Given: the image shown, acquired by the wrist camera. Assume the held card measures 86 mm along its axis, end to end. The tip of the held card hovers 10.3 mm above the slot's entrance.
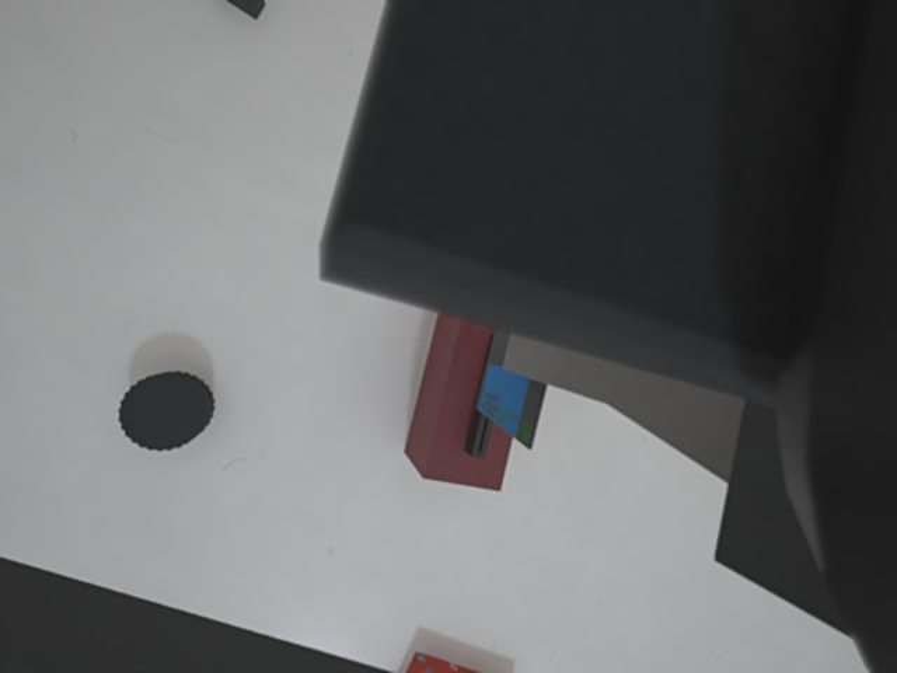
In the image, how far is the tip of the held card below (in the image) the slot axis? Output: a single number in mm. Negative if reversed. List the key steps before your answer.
Tip at (491, 349), slot at (492, 396)
Gap along the axis ≈ 10.3 mm
Pushed straight in, it lands at (483, 348)
Its miss has a component of 44.4 px up in the image
Scale that way ≈ 2.11 px/mm
Offset = 44.4 / 2.11 = 21.0 mm
Final answer: -21.0
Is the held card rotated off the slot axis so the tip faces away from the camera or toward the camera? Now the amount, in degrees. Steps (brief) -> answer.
Tip at (491, 349)
20 mm back along its center line: (500, 348)
If it were straight, that would be at (510, 350)
The difference has a component of 9.1 px toward the camera
At about 2.28 px/mm, that's 9.1 / 2.28 = 4.0 mm
Its tail end leans asin(4.0 / 20) = 12° that way, so its tip points away from the camera
Final answer: 12 degrees away
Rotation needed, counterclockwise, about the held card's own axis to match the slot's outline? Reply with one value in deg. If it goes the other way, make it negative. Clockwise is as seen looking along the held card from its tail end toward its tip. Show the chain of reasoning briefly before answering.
Across its tip, its midline runs from (477, 404) to (505, 294)
Matched to the slot, that would run from (478, 405) to (504, 294)
So it's rolled about 1° clockwise
Final answer: +1
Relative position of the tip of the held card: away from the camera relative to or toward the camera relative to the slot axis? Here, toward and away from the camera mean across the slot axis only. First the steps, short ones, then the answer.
Tip at (491, 349), slot at (492, 396)
Gap along the axis ≈ 10.3 mm
Pushed straight in, it lands at (483, 348)
Its miss has a component of 18.5 px toward the camera
Scale that way ≈ 1.96 px/mm
Offset = 18.5 / 1.96 = 9.4 mm
Final answer: toward
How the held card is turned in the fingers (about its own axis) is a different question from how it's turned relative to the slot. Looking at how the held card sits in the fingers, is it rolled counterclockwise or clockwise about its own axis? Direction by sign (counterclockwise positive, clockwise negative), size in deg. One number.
-1
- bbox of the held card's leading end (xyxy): [476, 294, 506, 405]
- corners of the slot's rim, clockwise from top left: (503, 342), (506, 343), (480, 450), (478, 449)
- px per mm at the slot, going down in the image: 2.1
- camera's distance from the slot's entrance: 20.9 cm
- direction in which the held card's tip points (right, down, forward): [-0.09, 0.04, 0.99]
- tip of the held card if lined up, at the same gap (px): (501, 399)
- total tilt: 11 degrees
